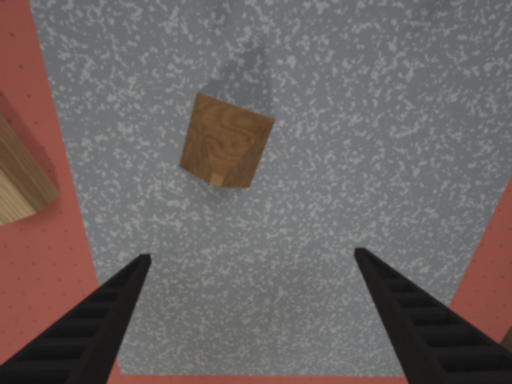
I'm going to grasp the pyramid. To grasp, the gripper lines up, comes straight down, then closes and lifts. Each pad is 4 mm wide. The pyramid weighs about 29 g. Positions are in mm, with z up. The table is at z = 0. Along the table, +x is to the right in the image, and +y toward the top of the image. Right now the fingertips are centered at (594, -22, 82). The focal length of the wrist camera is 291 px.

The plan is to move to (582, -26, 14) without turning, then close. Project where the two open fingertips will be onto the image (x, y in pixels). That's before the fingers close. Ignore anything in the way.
(165, 191) and (298, 188)

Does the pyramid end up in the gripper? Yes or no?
No
